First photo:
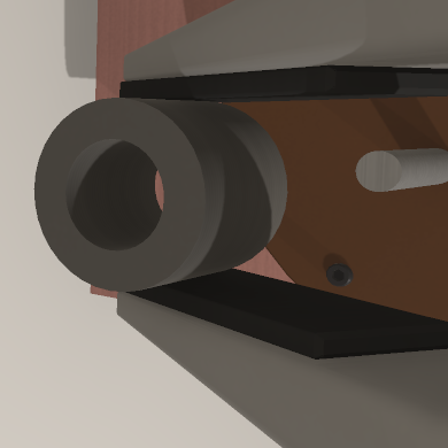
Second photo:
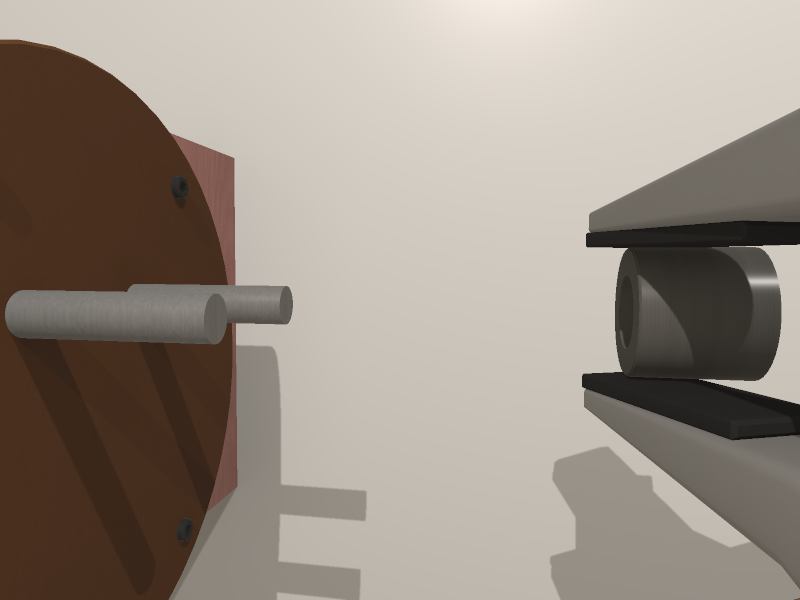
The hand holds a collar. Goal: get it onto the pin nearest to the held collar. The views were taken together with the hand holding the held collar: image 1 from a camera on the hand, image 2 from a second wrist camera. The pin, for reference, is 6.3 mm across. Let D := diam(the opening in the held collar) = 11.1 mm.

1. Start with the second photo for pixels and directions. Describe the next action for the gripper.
It's lined up and straight, so slide it straight on.
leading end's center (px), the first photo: (200, 186)
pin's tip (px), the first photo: (378, 171)
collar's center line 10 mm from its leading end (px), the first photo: (152, 191)
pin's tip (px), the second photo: (286, 305)
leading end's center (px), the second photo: (625, 311)
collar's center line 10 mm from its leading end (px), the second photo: (697, 313)
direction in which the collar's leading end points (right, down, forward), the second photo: [-0.98, -0.02, 0.18]
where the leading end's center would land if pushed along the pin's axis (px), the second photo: (288, 305)
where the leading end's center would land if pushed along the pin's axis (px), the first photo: (372, 171)
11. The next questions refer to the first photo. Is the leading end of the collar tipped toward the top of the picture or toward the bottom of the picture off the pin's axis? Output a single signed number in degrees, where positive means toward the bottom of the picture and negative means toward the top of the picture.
0
